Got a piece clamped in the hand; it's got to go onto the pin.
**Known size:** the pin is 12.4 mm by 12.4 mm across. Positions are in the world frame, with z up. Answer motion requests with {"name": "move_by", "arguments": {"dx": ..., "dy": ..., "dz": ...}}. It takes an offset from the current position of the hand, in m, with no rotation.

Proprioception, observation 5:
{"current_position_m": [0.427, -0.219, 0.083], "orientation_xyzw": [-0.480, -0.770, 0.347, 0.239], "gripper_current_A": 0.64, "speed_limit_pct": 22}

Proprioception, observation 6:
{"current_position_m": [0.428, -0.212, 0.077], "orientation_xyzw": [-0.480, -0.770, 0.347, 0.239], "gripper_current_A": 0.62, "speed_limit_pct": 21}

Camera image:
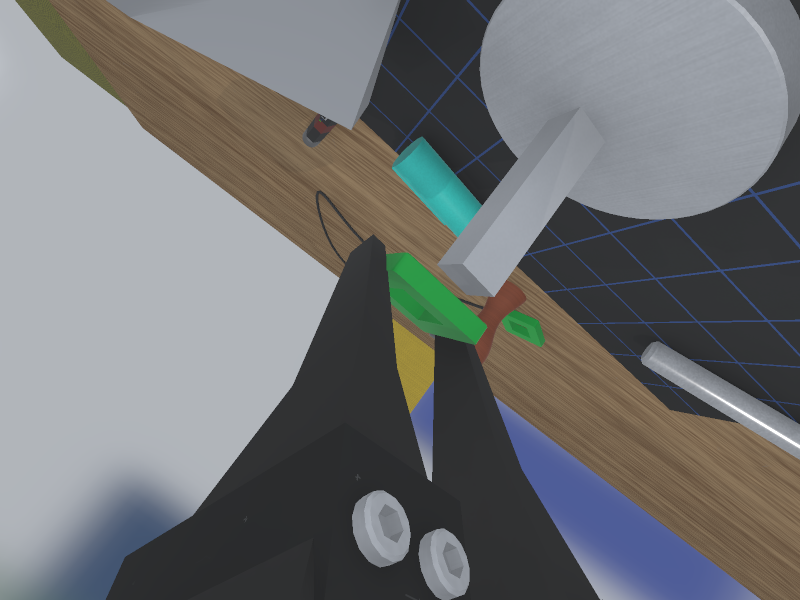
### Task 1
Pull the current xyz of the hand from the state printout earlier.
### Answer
[0.428, -0.212, 0.077]
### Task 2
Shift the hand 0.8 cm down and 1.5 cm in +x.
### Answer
{"name": "move_by", "arguments": {"dx": 0.015, "dy": 0.000, "dz": -0.008}}
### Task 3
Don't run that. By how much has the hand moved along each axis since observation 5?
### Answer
[0.001, 0.007, -0.006]
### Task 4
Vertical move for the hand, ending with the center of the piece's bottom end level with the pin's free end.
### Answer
{"name": "move_by", "arguments": {"dx": 0.000, "dy": 0.000, "dz": -0.009}}
